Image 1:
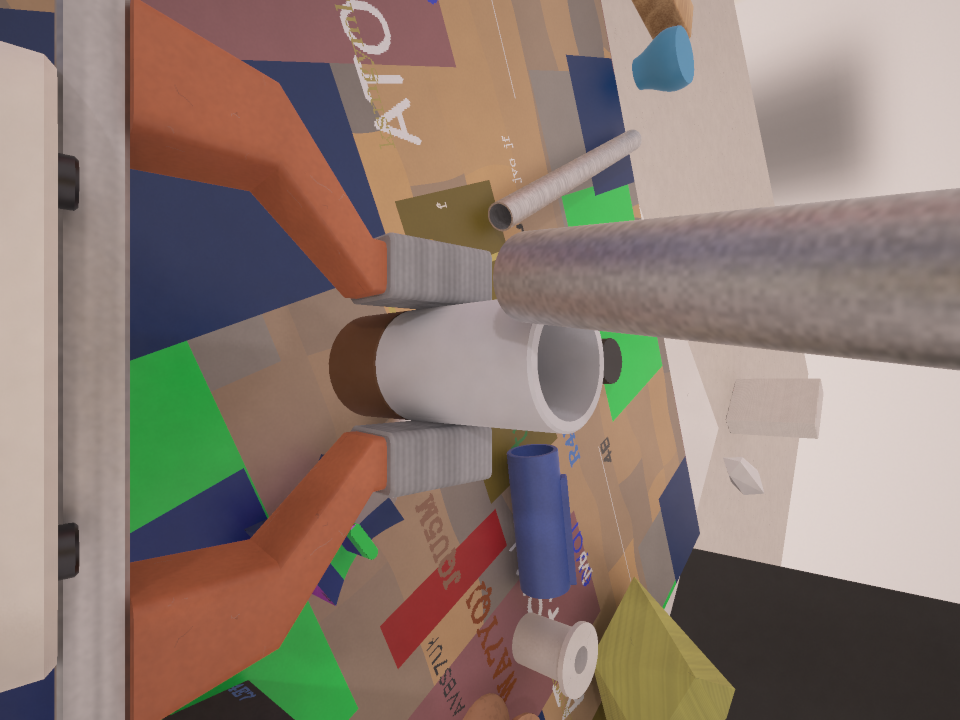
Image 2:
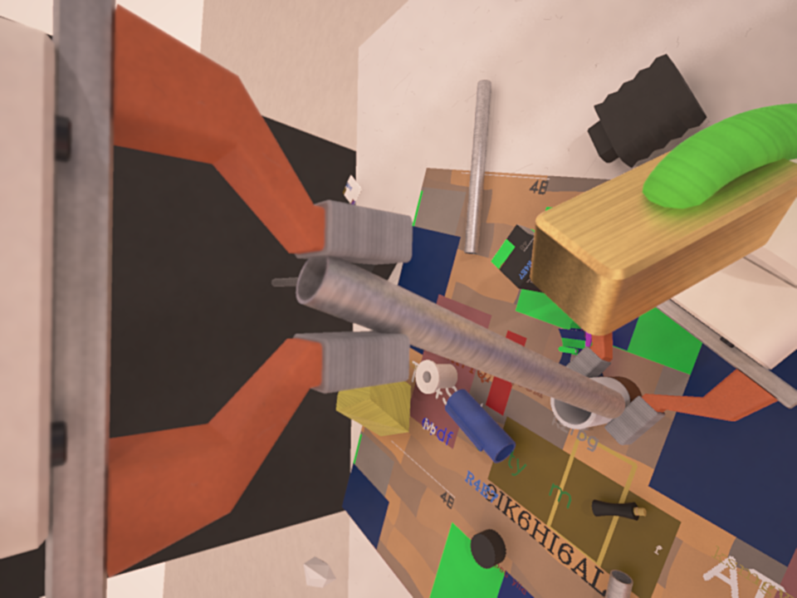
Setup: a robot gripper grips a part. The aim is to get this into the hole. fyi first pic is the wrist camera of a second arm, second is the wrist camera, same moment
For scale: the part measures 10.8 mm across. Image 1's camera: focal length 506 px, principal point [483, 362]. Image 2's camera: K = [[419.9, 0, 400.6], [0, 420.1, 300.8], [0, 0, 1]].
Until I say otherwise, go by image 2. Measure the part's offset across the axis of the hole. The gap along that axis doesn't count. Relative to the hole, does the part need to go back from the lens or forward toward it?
Back from the lens, 15 mm.
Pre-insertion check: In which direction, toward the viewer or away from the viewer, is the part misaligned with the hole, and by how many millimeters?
Toward the viewer, 15 mm
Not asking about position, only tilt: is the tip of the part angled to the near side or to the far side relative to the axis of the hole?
far side
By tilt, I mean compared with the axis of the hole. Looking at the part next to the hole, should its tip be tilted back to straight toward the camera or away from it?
Its tip should be tilted back toward the camera.
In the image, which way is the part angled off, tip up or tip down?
Tip down
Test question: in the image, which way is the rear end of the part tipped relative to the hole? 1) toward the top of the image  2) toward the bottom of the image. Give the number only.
1
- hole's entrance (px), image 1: [571, 362]
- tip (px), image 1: [528, 277]
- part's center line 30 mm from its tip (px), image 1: [807, 279]
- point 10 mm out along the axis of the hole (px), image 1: [640, 361]
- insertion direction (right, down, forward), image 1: [-0.75, 0.02, 0.66]
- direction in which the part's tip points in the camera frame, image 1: [-0.61, -0.14, 0.78]
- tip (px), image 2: [610, 403]
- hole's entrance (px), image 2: [572, 403]
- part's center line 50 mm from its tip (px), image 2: [540, 374]
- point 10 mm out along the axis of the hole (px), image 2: [559, 405]
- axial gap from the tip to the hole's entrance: 1 mm
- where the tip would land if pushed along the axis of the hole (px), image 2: [611, 403]
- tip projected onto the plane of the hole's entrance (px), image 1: [518, 279]
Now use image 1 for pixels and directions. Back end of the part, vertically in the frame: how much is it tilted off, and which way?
8°, down
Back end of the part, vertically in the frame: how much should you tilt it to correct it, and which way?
8°, up
